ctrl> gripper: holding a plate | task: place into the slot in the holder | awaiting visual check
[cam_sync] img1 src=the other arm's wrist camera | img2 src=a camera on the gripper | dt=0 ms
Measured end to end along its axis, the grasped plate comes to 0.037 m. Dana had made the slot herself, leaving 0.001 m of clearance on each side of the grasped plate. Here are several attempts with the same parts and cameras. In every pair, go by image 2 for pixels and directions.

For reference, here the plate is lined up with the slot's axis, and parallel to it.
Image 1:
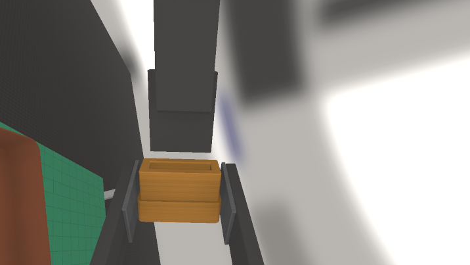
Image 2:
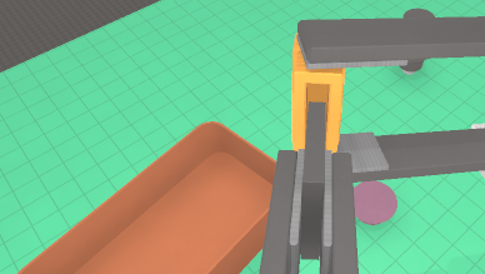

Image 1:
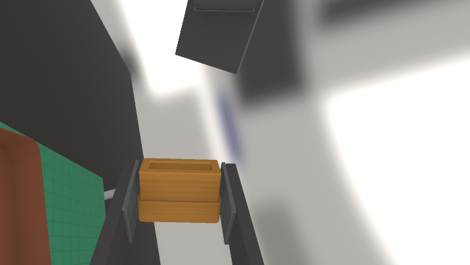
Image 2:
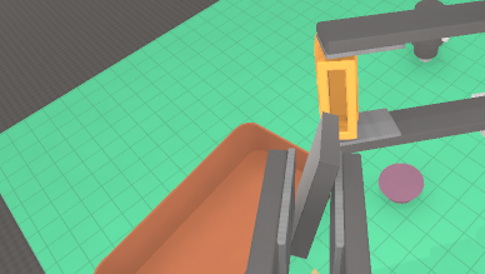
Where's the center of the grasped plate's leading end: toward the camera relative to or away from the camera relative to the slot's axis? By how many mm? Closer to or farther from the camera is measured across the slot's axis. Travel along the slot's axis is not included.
10.0 mm toward
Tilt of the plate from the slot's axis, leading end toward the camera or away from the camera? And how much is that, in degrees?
14.0 degrees away
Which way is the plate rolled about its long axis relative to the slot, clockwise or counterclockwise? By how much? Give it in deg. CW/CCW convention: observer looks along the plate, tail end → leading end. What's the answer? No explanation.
20.9 degrees clockwise
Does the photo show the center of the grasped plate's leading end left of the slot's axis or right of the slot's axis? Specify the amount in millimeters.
7.7 mm left
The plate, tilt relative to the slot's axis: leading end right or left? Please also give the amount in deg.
0.3 degrees right
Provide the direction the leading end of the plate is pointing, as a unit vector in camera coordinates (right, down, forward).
[0.00, -0.38, 0.92]

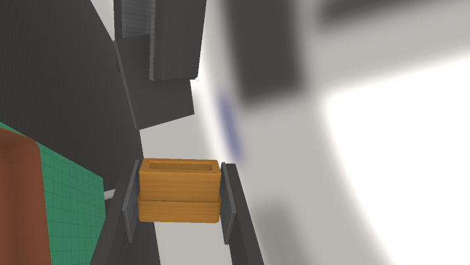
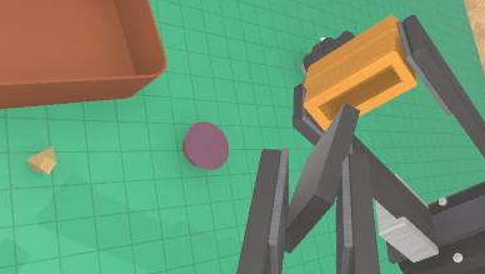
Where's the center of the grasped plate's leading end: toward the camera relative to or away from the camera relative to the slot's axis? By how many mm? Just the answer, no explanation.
2.5 mm away
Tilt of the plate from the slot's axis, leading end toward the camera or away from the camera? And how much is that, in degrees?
6.2 degrees toward
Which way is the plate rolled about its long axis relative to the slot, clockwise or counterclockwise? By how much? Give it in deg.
27.5 degrees counterclockwise
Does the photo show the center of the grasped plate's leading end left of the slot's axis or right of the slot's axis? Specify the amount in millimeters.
7.9 mm left
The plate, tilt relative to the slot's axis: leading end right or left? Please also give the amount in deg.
8.1 degrees right
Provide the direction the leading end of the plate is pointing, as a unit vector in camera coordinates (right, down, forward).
[0.22, -0.66, 0.72]

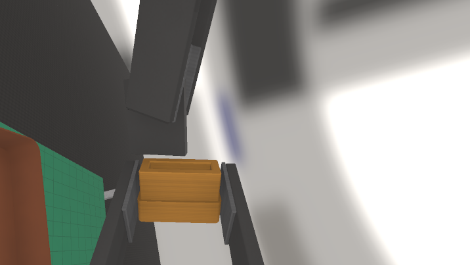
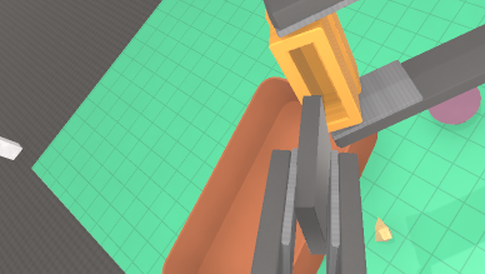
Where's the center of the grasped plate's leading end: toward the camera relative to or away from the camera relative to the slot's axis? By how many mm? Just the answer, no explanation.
12.4 mm away
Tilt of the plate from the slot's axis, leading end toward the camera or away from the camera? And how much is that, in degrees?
5.2 degrees toward
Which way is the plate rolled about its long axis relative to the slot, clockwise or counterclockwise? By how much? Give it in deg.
12.7 degrees clockwise
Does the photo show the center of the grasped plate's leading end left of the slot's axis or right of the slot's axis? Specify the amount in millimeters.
1.2 mm left
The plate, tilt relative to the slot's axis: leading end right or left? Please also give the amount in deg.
6.2 degrees right
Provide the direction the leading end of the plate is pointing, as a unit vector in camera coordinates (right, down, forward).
[0.03, -0.80, 0.60]

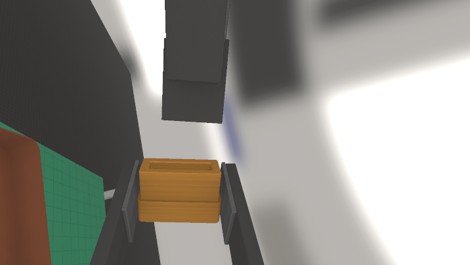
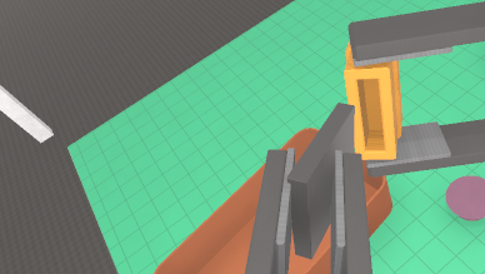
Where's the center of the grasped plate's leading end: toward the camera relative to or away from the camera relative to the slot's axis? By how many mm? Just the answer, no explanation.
3.5 mm toward
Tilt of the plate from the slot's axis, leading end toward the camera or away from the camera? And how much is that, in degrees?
1.8 degrees toward
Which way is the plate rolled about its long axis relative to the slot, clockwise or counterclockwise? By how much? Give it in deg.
7.5 degrees clockwise
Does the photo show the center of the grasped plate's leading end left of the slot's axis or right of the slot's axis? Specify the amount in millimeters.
6.9 mm left
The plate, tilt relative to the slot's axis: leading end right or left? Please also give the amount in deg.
11.7 degrees right
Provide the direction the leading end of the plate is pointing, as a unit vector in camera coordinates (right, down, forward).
[0.36, -0.57, 0.74]
